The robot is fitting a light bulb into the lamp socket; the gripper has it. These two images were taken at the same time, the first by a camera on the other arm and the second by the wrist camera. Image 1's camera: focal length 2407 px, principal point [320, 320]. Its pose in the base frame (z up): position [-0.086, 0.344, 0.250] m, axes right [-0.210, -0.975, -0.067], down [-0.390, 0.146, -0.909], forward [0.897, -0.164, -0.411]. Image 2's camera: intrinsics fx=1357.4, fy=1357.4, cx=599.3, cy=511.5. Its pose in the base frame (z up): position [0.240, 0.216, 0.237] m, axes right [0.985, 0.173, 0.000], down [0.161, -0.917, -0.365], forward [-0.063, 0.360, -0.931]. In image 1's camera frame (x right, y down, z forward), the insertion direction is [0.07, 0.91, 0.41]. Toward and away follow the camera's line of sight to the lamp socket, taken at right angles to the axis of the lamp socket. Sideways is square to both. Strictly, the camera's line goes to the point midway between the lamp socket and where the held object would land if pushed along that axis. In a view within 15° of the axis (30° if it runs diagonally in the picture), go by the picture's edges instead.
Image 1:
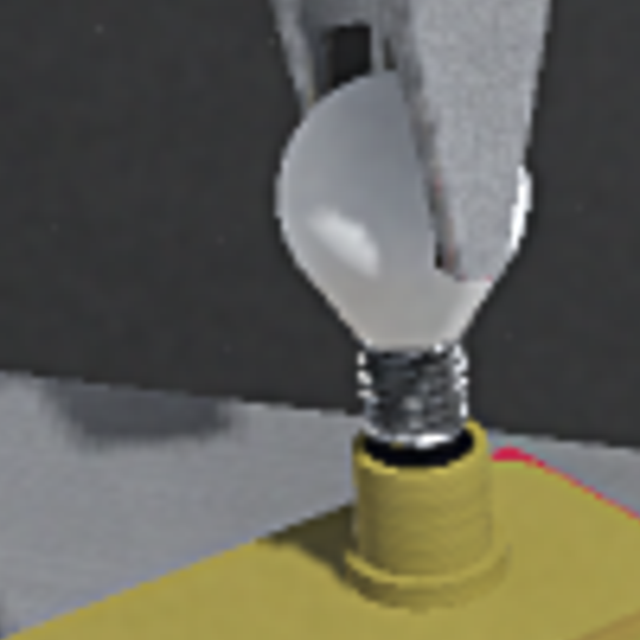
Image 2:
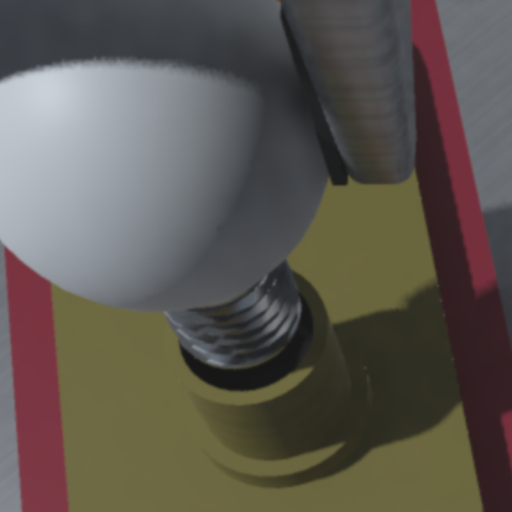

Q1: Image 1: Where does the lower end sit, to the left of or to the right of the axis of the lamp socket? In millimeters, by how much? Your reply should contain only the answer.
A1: 0.3 mm left
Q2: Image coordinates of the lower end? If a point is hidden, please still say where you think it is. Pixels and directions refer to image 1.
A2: [415, 424]
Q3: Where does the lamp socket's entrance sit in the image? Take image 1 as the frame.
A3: [419, 443]
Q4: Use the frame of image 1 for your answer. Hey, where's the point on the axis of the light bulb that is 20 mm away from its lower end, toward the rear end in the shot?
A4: [407, 284]
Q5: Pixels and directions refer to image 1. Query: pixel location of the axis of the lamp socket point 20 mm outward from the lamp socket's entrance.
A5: [411, 304]
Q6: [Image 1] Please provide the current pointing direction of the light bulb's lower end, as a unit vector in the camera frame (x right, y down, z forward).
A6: [0.07, 0.91, 0.41]
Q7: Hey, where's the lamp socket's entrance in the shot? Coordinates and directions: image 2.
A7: [246, 331]
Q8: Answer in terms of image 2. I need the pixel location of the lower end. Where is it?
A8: [239, 315]
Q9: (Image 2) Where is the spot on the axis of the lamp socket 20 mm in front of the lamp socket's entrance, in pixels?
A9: [195, 230]
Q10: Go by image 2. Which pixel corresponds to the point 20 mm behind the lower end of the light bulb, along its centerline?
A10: [187, 209]
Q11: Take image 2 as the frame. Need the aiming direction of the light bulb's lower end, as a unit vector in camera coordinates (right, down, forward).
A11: [0.00, 0.37, 0.93]
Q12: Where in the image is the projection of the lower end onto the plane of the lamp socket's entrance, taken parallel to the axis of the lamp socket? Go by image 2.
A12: [246, 328]
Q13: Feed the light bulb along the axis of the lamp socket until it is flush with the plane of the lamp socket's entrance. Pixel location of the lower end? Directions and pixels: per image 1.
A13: [417, 444]
